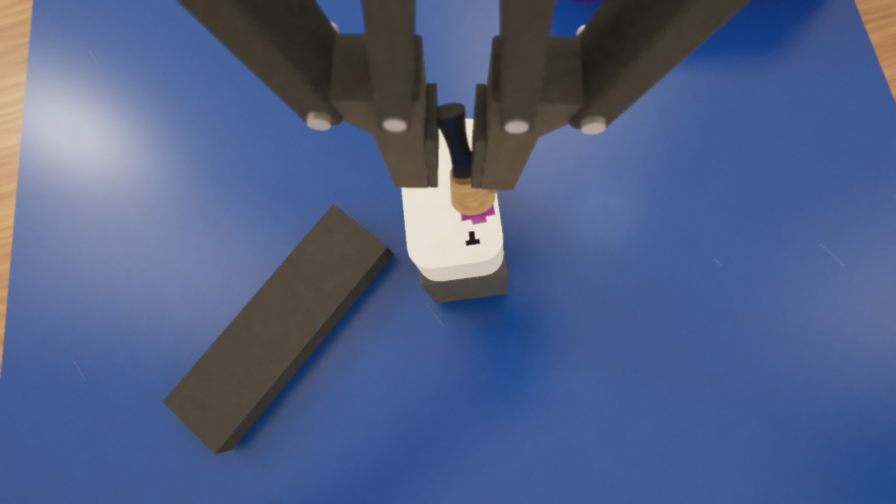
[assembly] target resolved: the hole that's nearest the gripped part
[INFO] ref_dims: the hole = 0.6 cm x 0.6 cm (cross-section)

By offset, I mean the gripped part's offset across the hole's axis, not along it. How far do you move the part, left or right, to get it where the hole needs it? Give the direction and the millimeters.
4.1 mm left
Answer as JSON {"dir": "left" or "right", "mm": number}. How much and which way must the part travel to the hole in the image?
{"dir": "left", "mm": 4.1}
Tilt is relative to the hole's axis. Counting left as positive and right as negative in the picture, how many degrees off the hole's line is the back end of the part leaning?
2.1°
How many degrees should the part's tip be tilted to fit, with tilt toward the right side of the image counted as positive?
-2.1°
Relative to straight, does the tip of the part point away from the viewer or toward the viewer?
toward
